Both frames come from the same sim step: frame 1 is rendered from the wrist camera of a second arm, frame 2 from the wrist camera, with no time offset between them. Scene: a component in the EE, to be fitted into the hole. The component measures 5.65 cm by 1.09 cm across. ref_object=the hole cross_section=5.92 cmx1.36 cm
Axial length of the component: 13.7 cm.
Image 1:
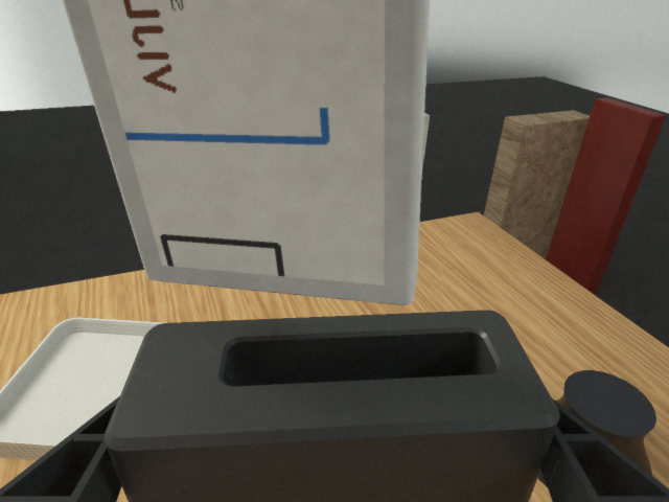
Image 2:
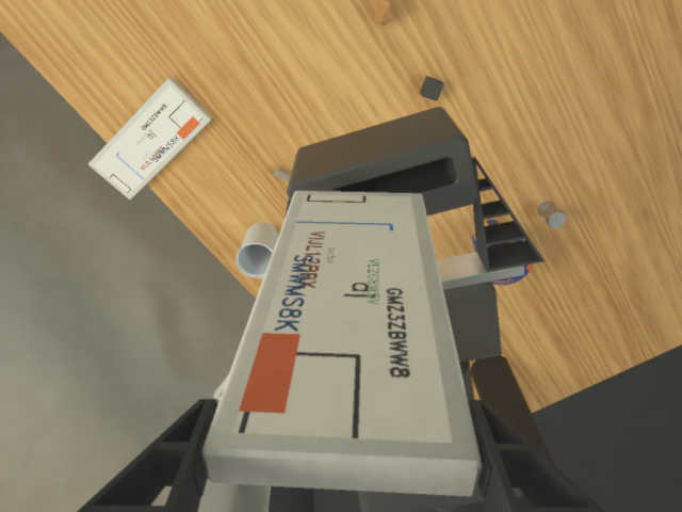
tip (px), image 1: (279,280)
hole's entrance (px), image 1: (359,354)
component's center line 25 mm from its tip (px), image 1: (263,167)
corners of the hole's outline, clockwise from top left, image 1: (228,339), (480,328), (501,370), (220,384)
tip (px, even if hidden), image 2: (357,202)
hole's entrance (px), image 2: (393,187)
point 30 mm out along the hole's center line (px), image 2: (400,213)
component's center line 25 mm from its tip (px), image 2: (356,227)
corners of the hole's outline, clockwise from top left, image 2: (330,191), (452,156), (457,183), (338,215)
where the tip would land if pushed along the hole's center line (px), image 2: (356,187)
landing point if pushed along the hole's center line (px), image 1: (283,343)
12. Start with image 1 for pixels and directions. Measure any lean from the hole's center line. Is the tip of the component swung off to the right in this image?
Yes.
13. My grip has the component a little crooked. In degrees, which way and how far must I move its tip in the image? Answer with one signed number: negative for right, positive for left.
3°
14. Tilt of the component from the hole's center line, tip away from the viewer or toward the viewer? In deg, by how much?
0°
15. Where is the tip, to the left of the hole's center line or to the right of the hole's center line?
left
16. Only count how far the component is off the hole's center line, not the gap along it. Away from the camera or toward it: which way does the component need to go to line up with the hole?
toward
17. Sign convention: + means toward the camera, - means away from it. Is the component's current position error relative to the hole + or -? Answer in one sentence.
The error is -.
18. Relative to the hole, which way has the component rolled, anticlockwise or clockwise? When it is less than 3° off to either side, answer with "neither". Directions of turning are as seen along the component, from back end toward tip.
clockwise
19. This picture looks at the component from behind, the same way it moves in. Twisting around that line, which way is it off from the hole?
Clockwise.
